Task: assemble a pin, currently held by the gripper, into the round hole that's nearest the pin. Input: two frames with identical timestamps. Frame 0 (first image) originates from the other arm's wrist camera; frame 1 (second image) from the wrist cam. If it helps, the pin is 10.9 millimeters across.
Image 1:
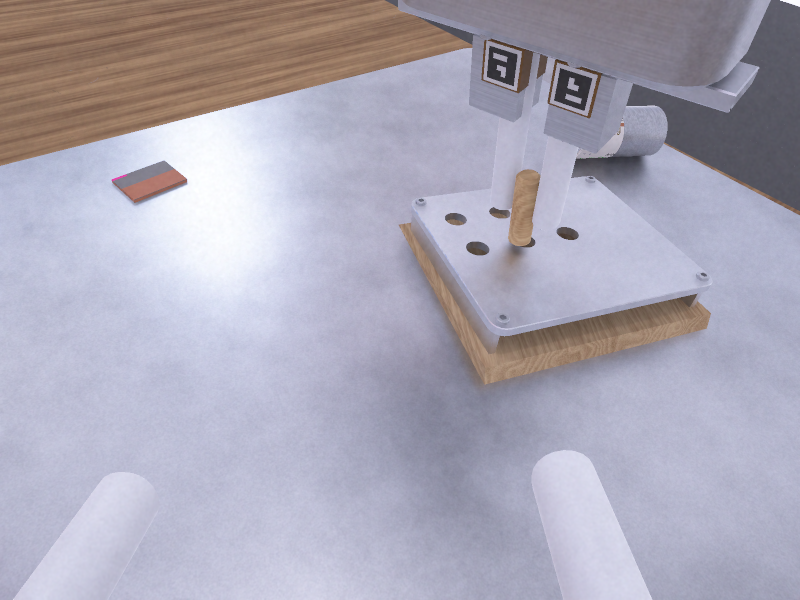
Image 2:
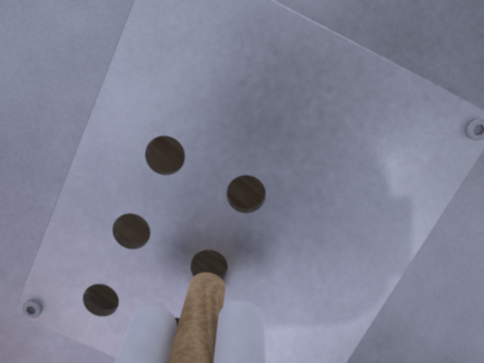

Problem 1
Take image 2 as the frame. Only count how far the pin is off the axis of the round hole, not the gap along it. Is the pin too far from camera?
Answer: Yes
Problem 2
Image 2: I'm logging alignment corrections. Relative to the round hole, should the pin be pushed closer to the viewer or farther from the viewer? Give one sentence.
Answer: It should be pushed closer to the viewer.
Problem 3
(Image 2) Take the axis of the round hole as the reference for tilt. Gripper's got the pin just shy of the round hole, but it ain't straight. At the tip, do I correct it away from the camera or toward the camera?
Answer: Away
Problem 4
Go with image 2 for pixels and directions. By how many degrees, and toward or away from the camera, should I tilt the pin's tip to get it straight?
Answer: 9 degrees, away from the camera.
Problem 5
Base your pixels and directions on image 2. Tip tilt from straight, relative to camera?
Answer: 9° toward the camera.
